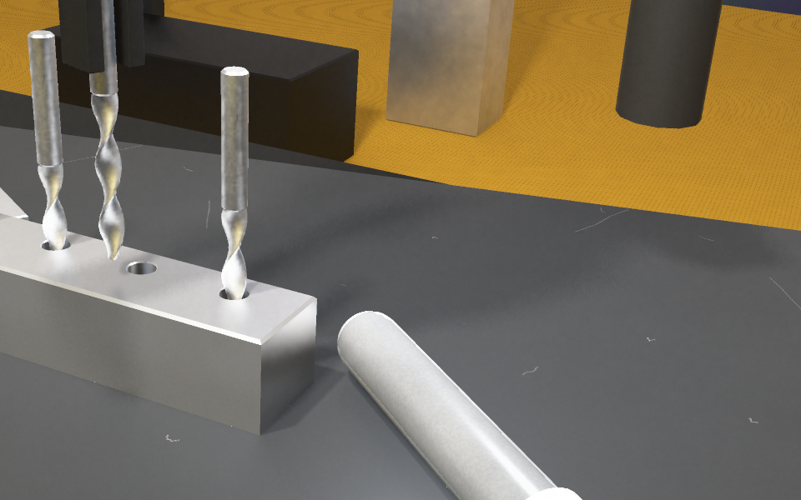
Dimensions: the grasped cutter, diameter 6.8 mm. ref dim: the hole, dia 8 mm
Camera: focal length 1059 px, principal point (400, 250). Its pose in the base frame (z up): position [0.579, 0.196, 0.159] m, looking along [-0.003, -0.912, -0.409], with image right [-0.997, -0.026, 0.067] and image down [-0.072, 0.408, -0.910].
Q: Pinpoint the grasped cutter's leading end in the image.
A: (113, 255)
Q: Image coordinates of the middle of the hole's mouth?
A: (142, 267)
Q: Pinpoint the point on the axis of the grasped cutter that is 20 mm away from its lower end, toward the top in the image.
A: (109, 186)
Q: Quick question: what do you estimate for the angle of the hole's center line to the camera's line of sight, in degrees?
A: 64.6
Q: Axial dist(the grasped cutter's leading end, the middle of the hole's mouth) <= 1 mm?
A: no
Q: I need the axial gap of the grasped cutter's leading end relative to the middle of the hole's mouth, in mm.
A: 6.3
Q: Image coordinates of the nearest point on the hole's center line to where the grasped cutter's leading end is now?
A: (141, 247)
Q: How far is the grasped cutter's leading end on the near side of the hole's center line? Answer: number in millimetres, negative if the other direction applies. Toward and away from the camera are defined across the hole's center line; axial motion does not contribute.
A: 4.6
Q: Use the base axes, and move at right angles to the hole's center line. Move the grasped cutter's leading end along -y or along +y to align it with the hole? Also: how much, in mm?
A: 6.4 mm -y
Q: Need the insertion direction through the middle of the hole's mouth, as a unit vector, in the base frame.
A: [0.00, 0.00, -1.00]
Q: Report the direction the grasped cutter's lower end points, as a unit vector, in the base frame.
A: [-0.01, 0.01, -1.00]
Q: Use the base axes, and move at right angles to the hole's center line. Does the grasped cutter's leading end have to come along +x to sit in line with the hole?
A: no
